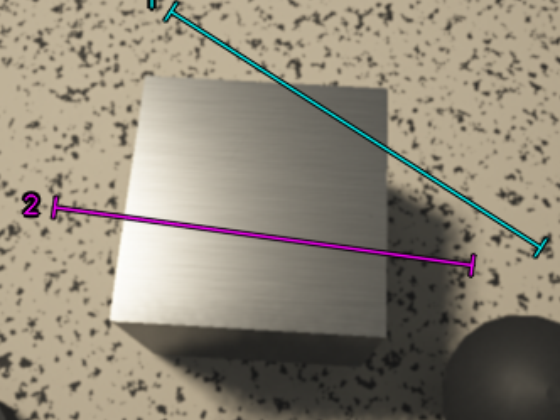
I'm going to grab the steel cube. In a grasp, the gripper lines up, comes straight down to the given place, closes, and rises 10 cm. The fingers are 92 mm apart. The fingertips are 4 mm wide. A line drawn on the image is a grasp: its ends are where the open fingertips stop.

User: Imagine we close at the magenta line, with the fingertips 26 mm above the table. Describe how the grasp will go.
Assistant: It's held firmly, and lifts cleanly.
